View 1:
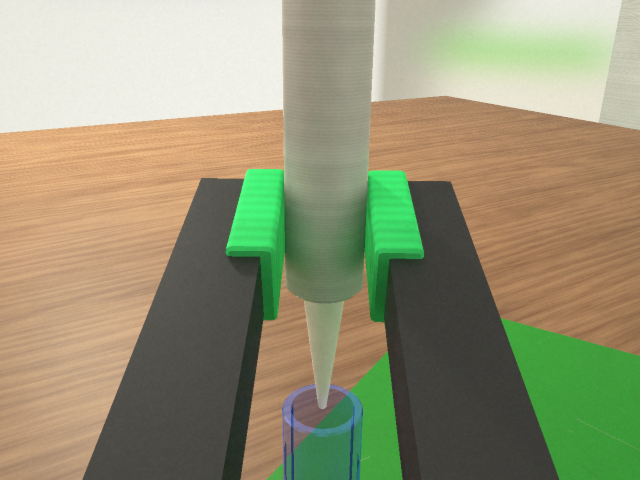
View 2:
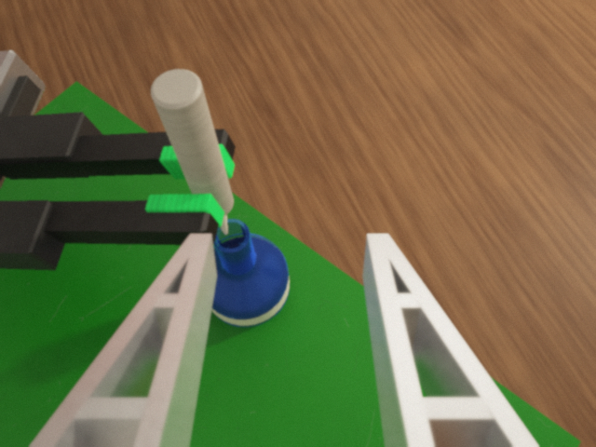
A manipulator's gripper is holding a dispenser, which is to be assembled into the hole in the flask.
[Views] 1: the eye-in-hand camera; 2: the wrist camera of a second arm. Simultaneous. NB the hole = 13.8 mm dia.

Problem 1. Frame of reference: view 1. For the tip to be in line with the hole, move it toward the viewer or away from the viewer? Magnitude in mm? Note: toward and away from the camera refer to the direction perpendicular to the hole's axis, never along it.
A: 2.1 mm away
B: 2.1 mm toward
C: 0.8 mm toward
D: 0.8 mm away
A
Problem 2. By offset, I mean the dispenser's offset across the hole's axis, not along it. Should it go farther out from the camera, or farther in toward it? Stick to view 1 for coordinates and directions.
Farther out from the camera, 2.1 mm.
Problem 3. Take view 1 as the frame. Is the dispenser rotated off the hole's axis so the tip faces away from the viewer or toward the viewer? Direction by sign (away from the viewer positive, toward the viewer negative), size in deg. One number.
0.1
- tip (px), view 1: [322, 406]
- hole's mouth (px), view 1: [322, 407]
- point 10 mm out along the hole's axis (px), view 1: [323, 368]
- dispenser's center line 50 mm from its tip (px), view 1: [325, 178]
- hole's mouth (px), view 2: [230, 235]
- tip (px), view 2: [225, 232]
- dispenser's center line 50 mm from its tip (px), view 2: [206, 175]
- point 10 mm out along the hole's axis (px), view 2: [227, 225]
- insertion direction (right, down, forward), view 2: [0.02, 0.45, 0.89]
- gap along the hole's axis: 1.9 mm
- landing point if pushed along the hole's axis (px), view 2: [226, 234]
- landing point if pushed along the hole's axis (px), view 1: [322, 413]
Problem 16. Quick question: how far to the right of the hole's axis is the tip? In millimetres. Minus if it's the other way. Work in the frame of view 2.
-1.8
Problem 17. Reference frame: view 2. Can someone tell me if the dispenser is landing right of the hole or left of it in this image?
It's landing left of it.
